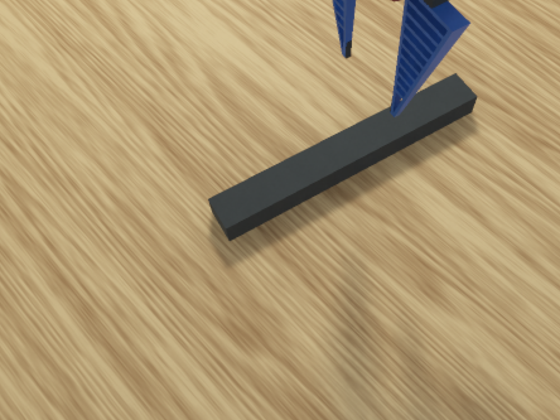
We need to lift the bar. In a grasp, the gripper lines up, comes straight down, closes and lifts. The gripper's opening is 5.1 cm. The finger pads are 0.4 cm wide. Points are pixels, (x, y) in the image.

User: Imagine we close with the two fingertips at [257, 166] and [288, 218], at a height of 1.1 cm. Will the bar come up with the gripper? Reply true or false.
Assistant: true
